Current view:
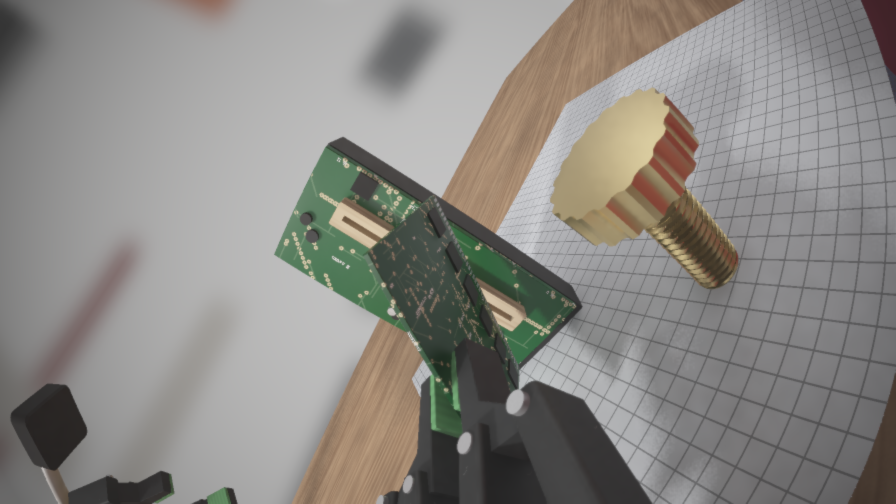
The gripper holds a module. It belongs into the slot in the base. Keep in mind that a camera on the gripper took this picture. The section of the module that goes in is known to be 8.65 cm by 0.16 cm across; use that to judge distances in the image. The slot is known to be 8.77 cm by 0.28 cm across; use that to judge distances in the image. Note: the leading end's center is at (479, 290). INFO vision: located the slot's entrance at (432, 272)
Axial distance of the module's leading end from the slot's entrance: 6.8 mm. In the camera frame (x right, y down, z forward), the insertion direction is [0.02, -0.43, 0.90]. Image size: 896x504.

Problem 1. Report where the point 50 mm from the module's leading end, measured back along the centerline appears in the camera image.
(462, 363)
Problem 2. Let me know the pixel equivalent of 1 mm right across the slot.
2.4
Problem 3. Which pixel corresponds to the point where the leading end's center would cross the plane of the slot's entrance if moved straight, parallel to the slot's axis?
(478, 281)
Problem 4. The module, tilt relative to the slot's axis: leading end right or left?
right
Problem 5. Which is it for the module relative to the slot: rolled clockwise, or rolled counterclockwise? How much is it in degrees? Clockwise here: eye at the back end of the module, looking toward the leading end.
clockwise, 29°
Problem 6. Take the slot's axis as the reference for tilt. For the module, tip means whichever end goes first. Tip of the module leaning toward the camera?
No
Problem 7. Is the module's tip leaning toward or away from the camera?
It's leaning away from the camera.
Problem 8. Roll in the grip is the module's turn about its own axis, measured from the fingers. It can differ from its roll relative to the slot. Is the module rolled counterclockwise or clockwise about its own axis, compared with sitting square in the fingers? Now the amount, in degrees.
clockwise, 29°
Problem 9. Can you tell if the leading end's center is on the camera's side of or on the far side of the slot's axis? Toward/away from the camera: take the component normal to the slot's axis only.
far side
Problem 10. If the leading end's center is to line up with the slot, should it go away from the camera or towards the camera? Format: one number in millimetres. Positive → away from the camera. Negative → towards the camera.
-4.5
